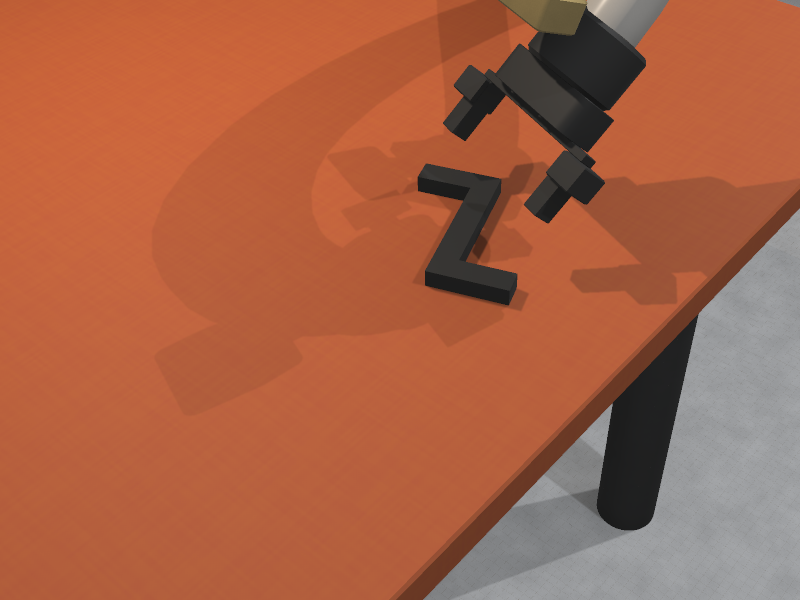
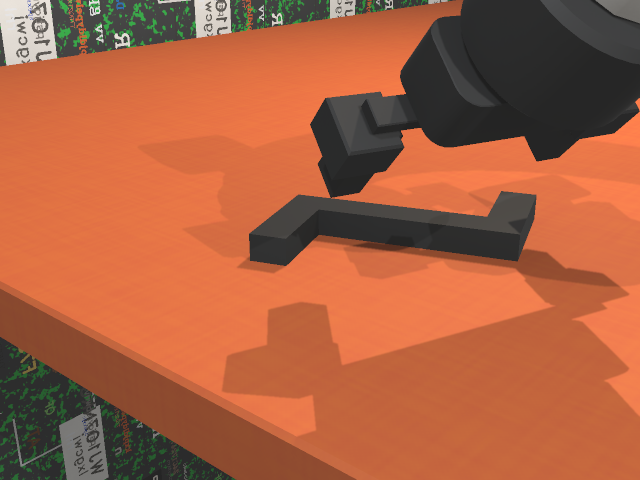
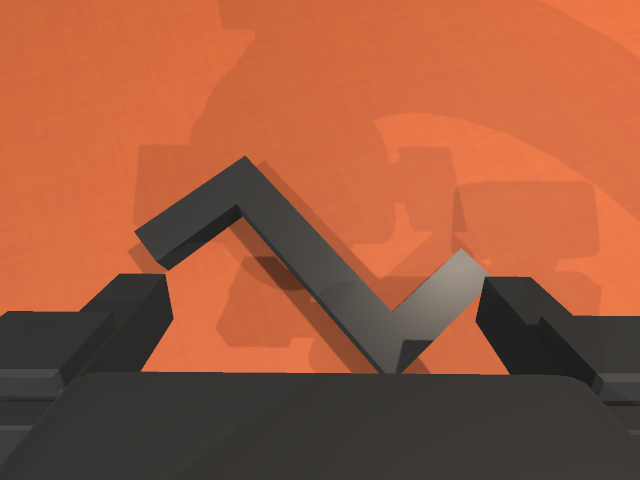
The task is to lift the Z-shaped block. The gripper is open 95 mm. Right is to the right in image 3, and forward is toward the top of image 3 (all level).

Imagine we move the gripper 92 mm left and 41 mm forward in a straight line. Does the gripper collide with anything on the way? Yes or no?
No
